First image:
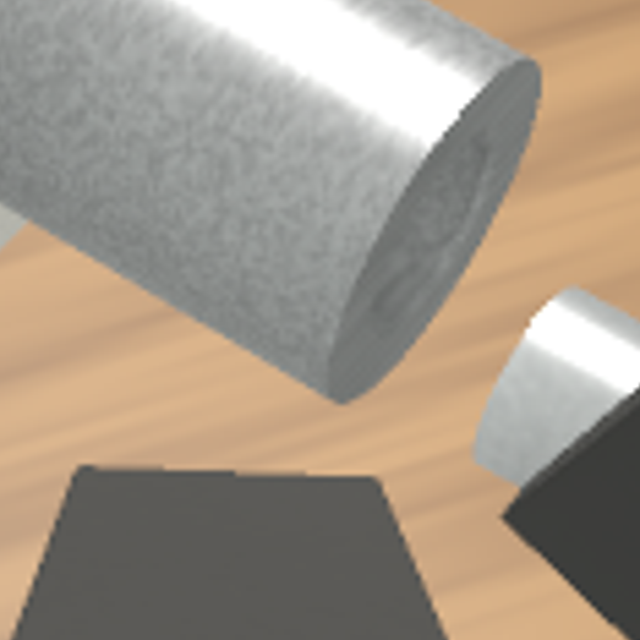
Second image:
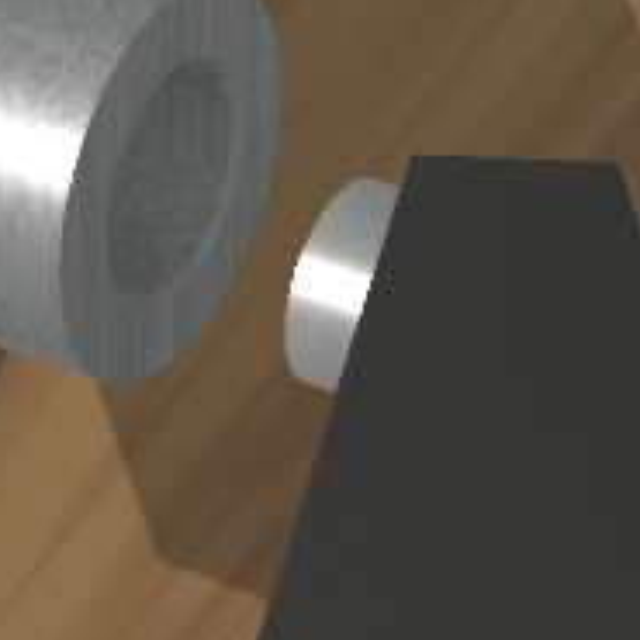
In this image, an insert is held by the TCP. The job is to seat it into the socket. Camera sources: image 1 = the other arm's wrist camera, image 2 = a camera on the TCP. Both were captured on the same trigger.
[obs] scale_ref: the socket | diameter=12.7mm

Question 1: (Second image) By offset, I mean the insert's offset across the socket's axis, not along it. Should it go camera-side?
Yes.
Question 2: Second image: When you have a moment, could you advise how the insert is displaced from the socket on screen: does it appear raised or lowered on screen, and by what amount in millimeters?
Lowered, 2.4 mm
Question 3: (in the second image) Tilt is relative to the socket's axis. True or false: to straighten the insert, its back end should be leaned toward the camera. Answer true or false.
false
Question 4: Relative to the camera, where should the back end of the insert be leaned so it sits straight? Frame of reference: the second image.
Away from the camera
